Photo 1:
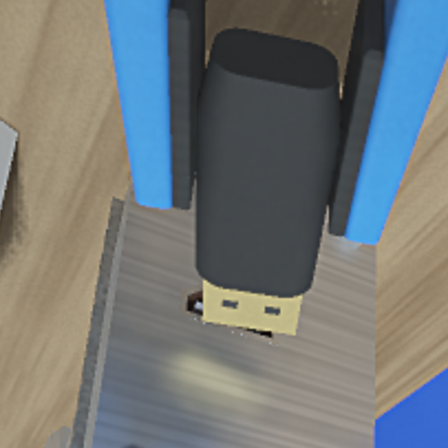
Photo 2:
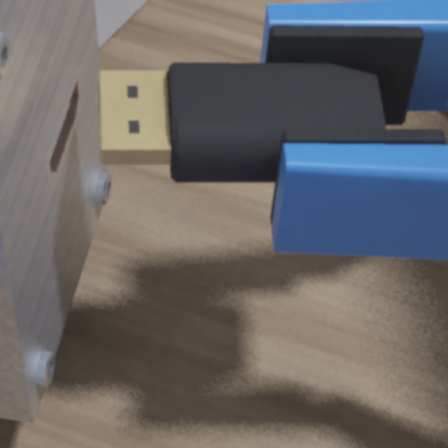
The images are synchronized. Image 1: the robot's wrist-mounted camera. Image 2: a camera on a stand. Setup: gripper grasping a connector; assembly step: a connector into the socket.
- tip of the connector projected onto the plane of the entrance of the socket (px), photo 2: (58, 115)
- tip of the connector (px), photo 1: (250, 318)
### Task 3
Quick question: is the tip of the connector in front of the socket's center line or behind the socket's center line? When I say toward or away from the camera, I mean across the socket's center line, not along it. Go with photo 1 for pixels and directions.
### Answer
in front
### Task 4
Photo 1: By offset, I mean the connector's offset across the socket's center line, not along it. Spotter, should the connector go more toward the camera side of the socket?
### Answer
No
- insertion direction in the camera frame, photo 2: [-0.98, -0.16, 0.09]
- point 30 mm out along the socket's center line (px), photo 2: (291, 165)
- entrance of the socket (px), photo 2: (64, 131)
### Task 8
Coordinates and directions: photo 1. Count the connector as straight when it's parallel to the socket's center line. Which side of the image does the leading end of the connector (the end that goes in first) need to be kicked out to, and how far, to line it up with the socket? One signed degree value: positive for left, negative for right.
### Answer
15.1°
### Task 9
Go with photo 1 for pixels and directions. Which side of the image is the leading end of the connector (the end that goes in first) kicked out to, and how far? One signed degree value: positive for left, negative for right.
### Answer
-15.1°
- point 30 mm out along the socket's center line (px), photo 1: (304, 151)
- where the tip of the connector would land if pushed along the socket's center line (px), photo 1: (239, 340)
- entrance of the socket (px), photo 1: (231, 312)
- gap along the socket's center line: 5 mm
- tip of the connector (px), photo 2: (99, 121)
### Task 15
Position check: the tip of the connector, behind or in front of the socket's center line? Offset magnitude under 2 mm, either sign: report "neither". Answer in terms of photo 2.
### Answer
in front
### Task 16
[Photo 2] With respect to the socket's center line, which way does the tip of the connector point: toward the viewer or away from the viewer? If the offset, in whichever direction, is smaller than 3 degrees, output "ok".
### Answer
toward
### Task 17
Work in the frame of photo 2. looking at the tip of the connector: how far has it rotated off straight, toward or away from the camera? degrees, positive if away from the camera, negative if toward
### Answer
-12.6°
